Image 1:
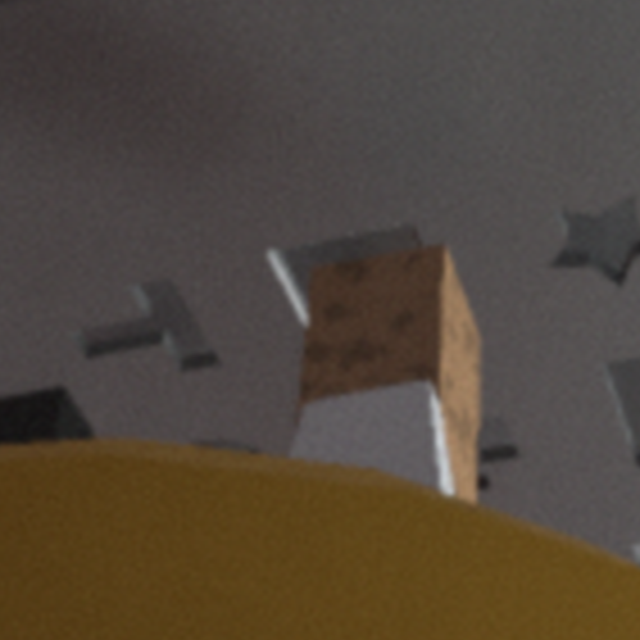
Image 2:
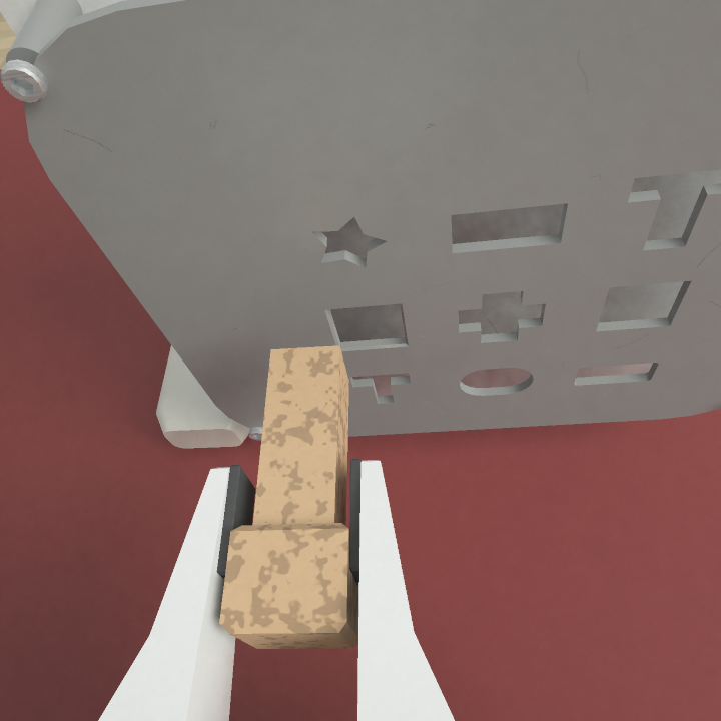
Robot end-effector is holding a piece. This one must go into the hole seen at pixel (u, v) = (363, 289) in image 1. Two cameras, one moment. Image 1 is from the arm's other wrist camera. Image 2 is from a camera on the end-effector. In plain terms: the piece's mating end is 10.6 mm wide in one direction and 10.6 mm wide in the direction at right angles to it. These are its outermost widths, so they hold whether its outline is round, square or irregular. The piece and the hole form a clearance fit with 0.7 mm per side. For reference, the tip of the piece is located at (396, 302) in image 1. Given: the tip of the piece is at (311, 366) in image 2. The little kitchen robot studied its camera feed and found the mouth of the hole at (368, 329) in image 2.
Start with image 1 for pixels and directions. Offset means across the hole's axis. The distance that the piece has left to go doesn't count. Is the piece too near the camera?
Yes

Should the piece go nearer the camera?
No

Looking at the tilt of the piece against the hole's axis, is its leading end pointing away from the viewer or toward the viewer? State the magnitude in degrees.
0°

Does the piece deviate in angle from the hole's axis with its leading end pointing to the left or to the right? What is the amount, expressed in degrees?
0°

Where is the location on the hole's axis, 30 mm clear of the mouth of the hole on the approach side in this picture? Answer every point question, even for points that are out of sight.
(342, 576)

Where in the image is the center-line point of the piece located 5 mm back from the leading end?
(394, 349)

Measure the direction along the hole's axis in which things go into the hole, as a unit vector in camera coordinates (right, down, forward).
[0.03, -0.74, 0.67]

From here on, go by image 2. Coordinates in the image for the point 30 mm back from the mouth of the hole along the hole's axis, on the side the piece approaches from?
(367, 495)

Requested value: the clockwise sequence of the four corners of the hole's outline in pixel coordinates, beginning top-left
(327, 311), (399, 305), (405, 345), (340, 350)

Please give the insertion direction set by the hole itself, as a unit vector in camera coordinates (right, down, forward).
[0.01, -0.85, 0.53]

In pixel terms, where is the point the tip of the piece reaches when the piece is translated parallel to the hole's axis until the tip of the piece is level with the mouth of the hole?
(314, 312)

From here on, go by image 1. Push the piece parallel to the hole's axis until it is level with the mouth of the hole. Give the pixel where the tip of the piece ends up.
(401, 208)

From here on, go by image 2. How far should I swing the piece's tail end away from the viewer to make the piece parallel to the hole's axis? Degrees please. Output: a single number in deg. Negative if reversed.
0
